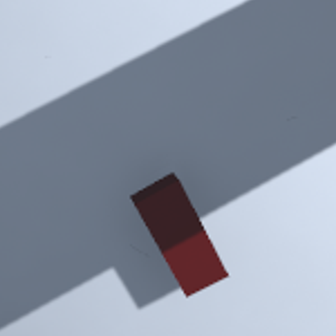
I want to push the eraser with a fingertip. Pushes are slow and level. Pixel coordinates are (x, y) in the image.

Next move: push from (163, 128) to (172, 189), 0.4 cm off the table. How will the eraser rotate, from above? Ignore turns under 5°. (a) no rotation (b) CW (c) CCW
a
